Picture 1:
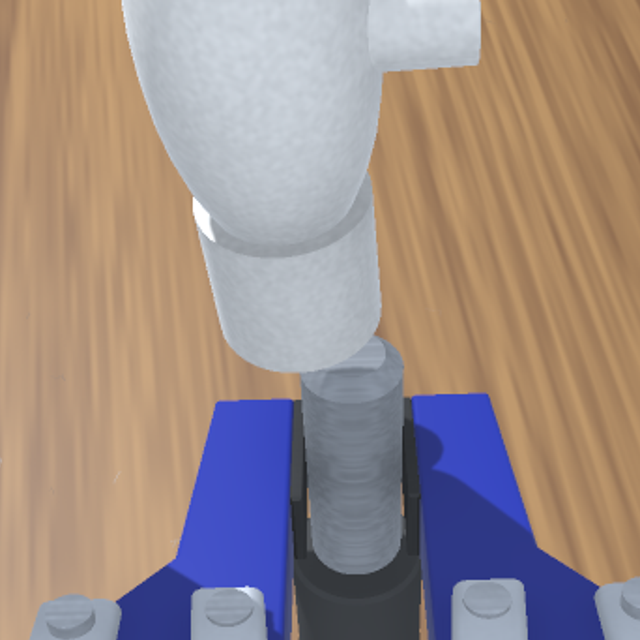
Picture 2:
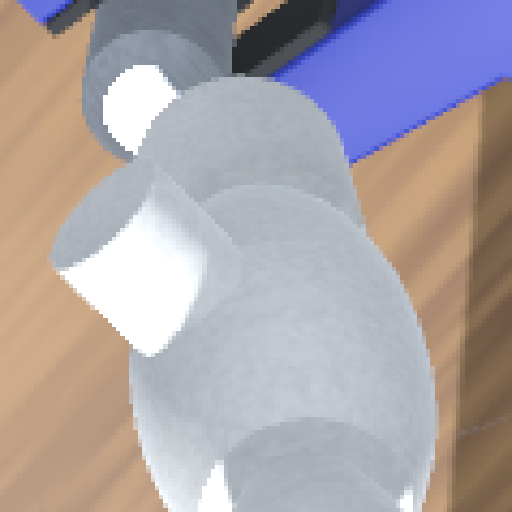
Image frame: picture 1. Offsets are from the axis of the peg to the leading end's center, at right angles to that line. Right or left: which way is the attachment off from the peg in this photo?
It's off to the left.
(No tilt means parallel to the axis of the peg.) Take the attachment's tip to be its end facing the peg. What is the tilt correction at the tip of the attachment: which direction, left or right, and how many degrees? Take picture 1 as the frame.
Left, 3.3°
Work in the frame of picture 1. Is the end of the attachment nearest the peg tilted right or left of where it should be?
right
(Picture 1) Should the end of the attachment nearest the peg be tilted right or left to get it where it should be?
left
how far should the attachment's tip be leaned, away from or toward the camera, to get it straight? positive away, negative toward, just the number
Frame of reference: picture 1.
-6.0°
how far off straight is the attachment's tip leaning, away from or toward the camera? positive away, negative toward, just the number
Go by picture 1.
+6.0°
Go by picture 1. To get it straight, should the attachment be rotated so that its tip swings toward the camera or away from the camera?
Toward the camera
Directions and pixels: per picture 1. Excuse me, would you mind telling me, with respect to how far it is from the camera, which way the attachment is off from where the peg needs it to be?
Too near the camera
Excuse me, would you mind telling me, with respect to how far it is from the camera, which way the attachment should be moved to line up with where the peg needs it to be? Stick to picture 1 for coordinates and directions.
Farther from the camera
